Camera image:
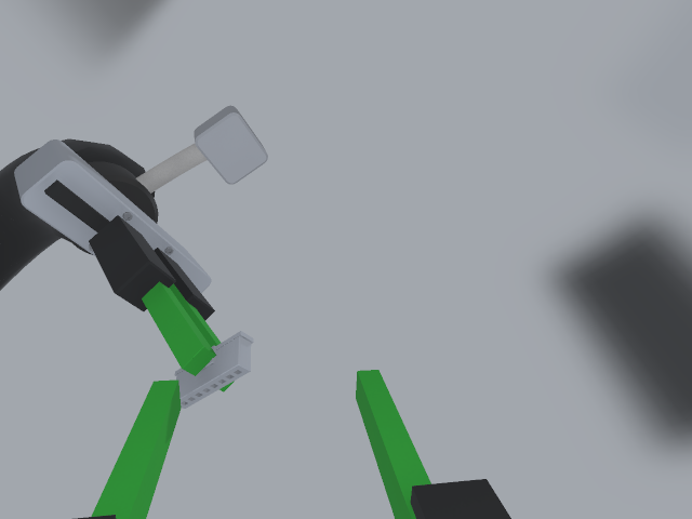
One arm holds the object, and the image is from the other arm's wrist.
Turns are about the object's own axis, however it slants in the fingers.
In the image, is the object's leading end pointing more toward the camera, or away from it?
toward

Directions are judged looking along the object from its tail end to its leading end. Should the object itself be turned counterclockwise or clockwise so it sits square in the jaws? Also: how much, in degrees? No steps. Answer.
counterclockwise, 11°
